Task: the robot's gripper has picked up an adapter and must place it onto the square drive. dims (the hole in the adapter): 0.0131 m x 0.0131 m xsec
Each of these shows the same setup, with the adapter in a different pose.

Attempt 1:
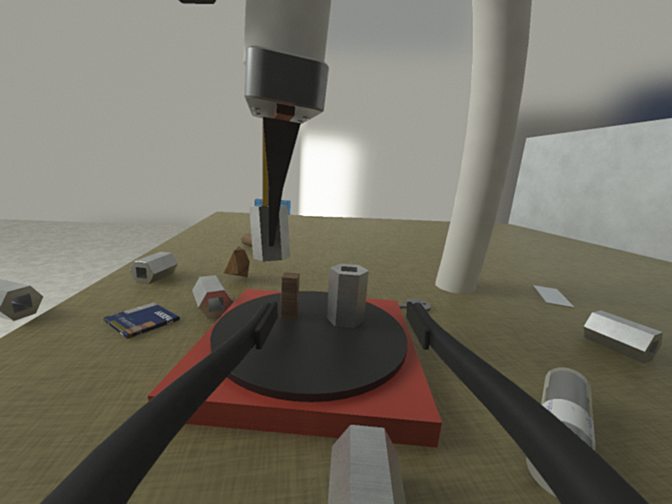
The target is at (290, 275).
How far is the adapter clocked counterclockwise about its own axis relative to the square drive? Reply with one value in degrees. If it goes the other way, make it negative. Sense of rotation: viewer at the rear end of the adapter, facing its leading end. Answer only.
16
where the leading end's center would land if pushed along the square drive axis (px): (271, 267)

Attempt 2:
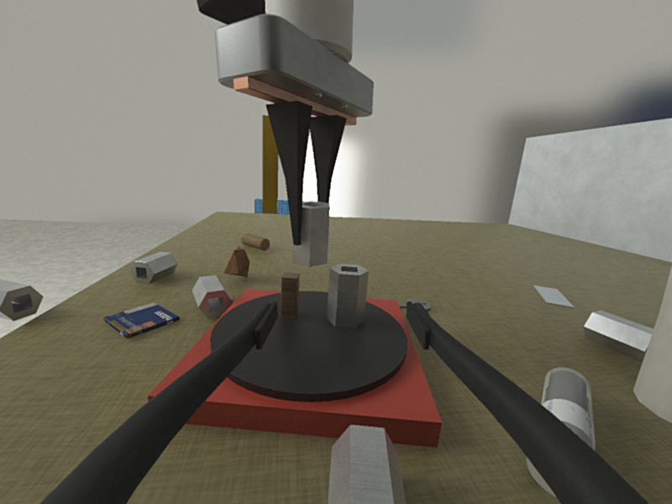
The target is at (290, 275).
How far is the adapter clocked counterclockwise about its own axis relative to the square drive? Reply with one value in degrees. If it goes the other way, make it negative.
-24
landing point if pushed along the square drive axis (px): (309, 276)

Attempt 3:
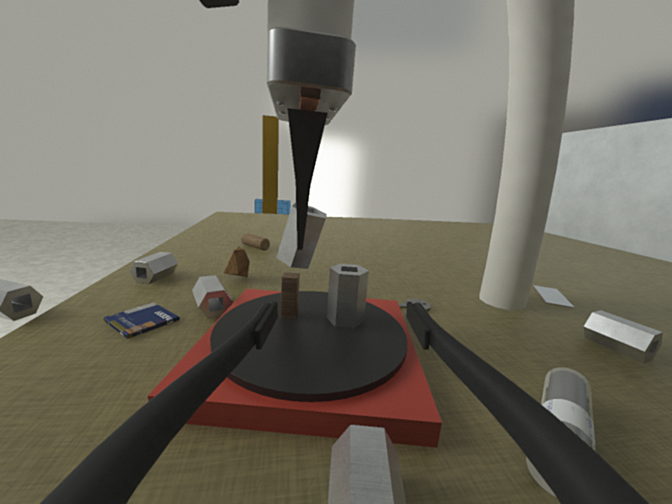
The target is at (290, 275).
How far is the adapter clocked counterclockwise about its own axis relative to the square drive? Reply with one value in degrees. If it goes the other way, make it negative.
32
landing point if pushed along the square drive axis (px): (293, 272)

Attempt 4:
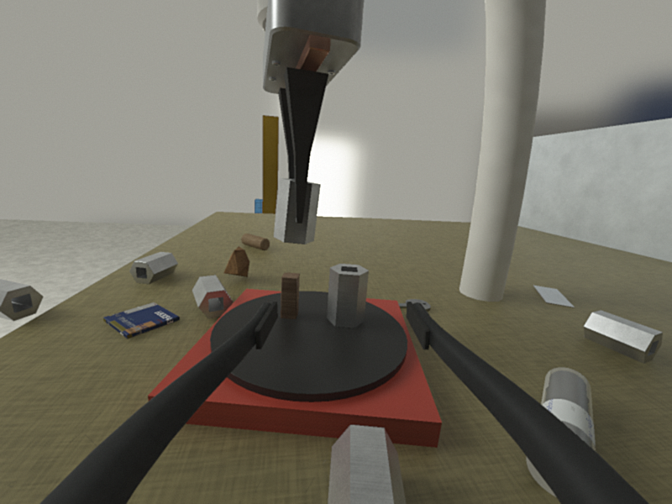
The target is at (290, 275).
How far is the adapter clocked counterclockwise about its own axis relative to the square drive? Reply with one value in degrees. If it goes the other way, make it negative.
12
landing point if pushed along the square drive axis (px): (292, 276)

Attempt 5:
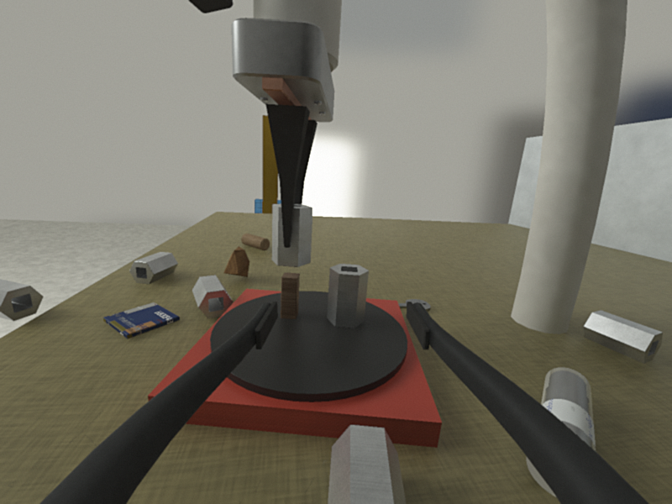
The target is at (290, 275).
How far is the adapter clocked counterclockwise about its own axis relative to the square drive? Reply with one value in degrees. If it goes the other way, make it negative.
0
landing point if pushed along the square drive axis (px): (290, 275)

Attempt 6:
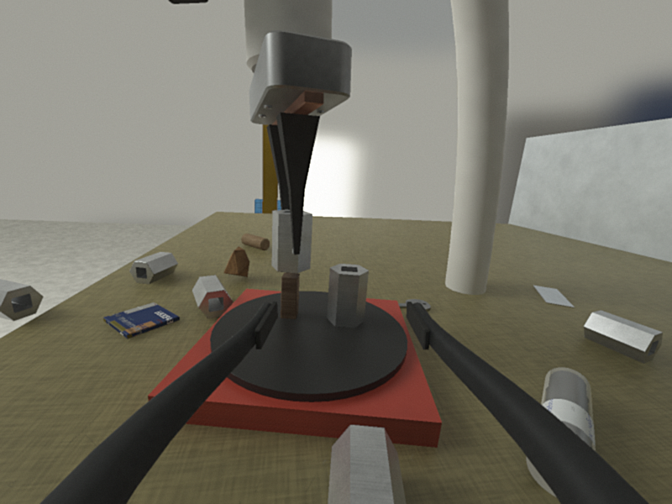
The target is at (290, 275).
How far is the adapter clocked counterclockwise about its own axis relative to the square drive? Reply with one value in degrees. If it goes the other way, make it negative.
0
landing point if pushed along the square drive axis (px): (290, 275)

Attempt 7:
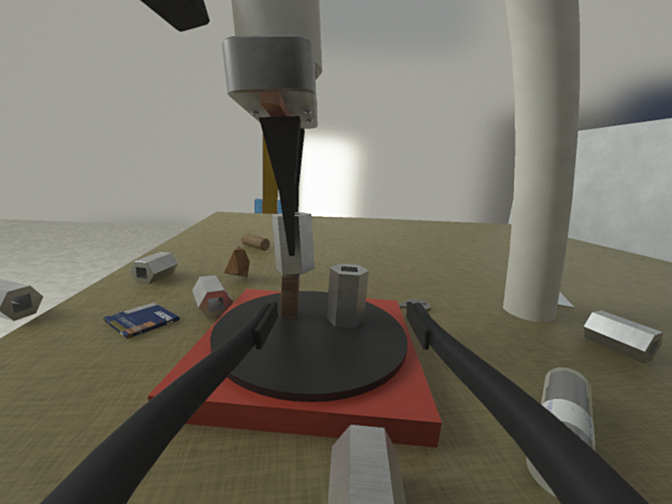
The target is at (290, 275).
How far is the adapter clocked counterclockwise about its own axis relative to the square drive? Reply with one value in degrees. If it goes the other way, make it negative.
0
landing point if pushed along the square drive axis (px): (295, 275)

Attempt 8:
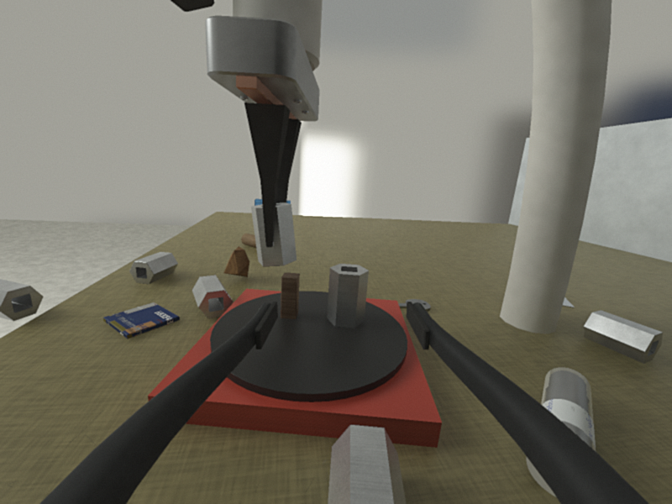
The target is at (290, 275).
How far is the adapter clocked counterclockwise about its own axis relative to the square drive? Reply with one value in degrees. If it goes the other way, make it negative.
0
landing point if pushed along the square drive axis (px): (277, 274)
